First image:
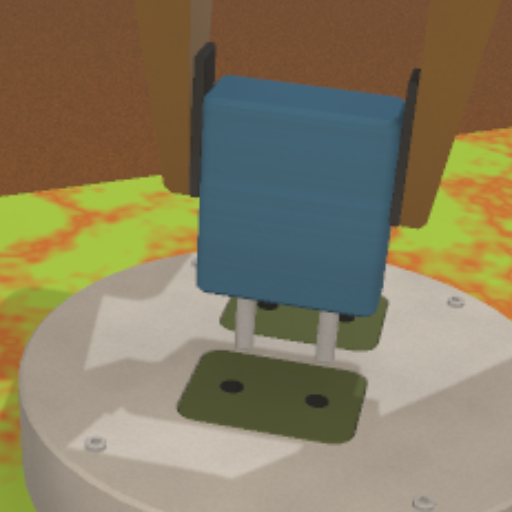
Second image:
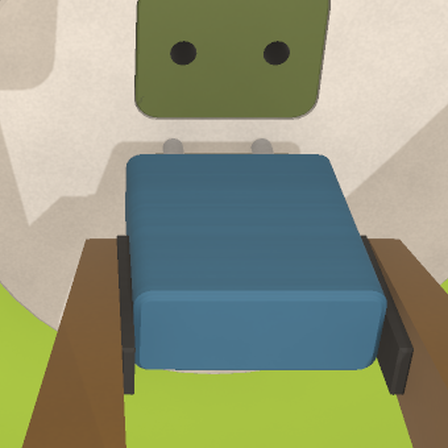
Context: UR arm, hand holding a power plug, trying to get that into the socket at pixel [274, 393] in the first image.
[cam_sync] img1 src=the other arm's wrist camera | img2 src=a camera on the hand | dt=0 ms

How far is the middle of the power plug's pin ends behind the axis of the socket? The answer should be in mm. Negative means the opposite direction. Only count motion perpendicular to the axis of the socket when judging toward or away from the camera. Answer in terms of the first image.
+17.5

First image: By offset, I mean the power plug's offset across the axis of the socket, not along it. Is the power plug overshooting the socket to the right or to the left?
right

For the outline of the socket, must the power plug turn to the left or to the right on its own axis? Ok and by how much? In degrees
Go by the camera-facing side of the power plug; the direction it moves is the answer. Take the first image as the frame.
0°

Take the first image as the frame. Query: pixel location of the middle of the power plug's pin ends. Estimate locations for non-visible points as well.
(283, 353)

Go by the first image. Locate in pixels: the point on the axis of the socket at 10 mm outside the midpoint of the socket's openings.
(277, 354)

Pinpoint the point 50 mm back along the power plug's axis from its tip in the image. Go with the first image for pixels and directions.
(302, 146)

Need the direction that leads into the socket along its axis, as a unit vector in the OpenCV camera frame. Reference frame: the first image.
[-0.06, 0.83, 0.56]

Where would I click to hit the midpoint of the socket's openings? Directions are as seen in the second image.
(217, 213)

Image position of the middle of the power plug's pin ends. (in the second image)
(216, 146)

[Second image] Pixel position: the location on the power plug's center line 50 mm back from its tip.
(249, 294)

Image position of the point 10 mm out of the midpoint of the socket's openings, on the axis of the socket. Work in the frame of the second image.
(222, 239)

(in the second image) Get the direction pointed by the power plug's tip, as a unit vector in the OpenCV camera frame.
[0.00, -0.51, 0.86]

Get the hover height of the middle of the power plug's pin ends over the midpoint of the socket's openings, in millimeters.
0.2 mm

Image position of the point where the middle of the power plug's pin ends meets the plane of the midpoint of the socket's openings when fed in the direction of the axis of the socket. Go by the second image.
(216, 145)

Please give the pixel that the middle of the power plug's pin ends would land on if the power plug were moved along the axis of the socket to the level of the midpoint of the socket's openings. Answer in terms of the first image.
(283, 353)

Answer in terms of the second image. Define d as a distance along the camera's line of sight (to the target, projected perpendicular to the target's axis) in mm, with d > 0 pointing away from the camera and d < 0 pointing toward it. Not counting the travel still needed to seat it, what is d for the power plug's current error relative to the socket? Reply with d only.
-17.3

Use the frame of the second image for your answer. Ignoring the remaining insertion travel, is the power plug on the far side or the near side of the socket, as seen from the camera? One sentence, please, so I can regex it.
It is on the near side.
